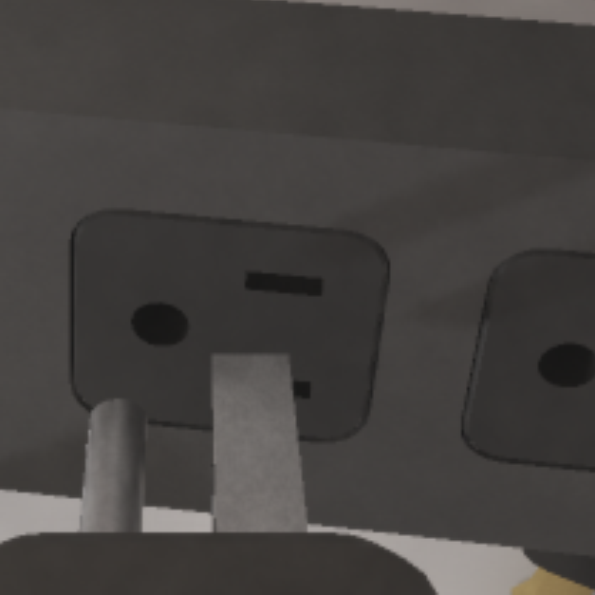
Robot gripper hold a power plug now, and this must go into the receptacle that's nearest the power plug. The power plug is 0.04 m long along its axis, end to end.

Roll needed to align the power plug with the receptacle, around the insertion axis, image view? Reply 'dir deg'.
cw 2
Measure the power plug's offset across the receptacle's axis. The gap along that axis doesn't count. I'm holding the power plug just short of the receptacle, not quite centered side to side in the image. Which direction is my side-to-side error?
Leftward.
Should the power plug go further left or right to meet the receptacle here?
right
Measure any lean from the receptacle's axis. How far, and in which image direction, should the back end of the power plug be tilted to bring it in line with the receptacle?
5° to the left
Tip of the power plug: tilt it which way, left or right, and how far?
5° to the right
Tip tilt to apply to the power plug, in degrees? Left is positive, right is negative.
-5°
